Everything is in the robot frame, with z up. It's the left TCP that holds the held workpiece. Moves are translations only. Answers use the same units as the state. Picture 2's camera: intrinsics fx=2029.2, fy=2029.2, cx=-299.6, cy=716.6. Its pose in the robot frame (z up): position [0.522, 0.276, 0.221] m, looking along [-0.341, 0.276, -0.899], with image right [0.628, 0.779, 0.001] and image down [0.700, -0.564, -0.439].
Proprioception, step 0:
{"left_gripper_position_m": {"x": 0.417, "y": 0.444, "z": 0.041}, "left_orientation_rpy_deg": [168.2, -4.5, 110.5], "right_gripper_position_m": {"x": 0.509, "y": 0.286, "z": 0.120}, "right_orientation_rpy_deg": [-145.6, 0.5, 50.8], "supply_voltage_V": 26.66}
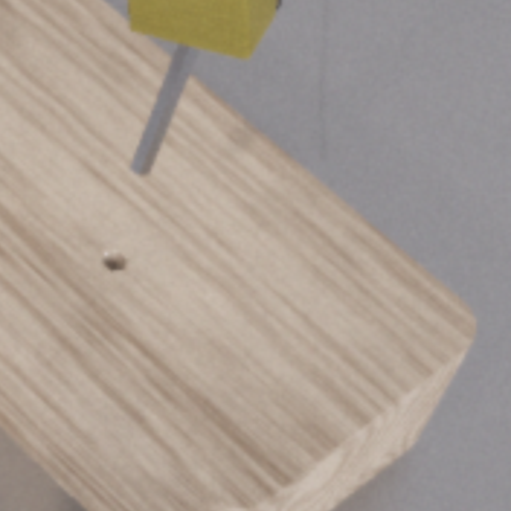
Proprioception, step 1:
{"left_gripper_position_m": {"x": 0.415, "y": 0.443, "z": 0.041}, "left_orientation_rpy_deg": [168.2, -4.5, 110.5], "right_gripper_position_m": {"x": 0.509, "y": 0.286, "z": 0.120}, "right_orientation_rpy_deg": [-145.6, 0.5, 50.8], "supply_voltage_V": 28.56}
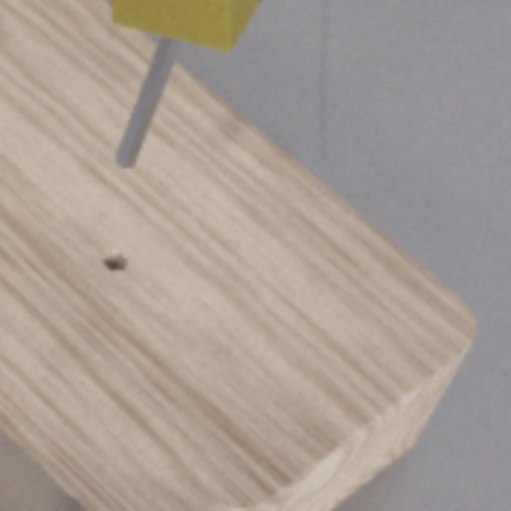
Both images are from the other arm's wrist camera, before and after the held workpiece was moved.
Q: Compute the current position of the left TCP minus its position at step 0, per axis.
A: {"x": -0.002, "y": -0.001, "z": 0.000}
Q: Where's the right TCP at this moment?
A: {"x": 0.509, "y": 0.286, "z": 0.120}
